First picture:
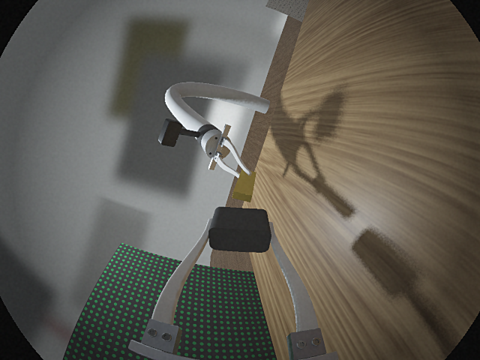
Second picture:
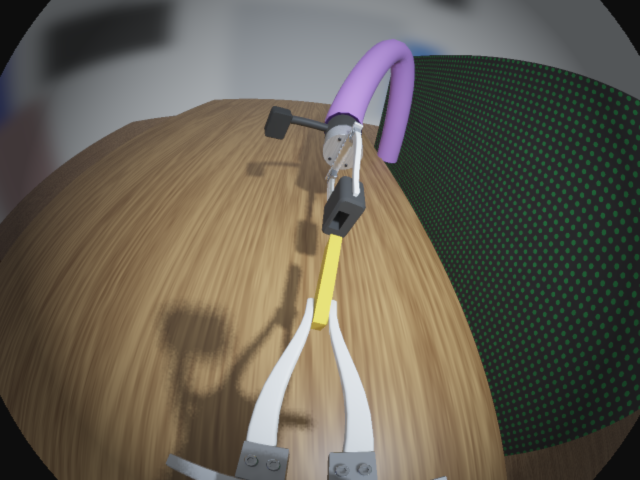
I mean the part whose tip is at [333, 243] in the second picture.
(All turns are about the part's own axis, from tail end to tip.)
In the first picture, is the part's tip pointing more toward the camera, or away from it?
toward
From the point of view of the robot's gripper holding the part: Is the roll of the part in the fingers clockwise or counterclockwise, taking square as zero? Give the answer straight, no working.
clockwise
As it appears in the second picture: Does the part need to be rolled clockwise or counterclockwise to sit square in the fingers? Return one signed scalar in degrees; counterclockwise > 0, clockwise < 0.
+11
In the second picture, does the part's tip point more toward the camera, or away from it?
away
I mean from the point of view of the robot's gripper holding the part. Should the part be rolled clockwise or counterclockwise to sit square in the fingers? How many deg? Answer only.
counterclockwise, 11 degrees
